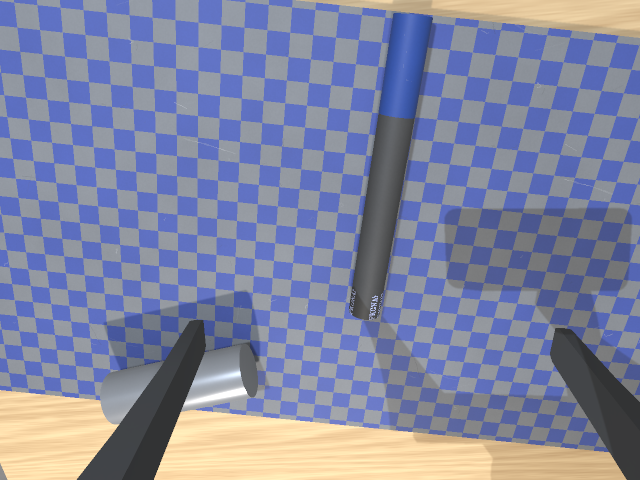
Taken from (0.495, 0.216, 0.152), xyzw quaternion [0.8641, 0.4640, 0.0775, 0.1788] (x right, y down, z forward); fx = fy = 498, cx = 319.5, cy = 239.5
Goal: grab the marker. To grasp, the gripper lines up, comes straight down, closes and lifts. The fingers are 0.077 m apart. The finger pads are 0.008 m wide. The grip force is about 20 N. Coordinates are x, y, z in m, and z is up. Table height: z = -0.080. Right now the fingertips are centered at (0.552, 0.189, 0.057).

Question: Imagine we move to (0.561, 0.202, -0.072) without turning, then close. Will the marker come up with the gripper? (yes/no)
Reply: yes

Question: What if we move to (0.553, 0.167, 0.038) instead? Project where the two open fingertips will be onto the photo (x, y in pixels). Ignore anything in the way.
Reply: (163, 333) and (447, 340)

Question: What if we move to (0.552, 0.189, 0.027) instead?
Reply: (231, 273) and (508, 278)

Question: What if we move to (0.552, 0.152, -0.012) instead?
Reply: (174, 275) and (382, 279)

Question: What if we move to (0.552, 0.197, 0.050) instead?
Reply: (237, 299) and (569, 306)

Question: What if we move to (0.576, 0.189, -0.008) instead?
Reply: (292, 281) and (507, 286)

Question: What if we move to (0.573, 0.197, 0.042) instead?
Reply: (294, 345) and (592, 352)
